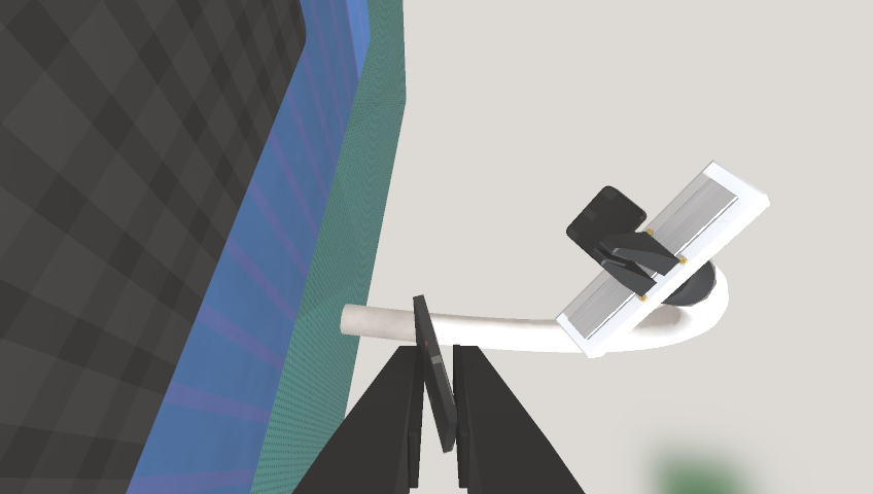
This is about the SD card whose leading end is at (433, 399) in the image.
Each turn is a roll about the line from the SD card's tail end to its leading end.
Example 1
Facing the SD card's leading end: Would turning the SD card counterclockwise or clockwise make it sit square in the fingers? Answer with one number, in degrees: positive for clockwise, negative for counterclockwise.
-16
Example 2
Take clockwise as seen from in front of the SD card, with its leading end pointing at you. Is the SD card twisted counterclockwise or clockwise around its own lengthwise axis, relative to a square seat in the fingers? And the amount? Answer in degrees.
clockwise, 16°
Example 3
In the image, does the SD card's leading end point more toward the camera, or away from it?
away
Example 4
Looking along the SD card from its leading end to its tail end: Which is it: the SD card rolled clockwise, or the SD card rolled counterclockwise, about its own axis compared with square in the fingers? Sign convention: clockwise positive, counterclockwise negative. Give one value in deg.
+16
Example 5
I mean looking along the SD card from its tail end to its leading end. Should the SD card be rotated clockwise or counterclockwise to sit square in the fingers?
clockwise
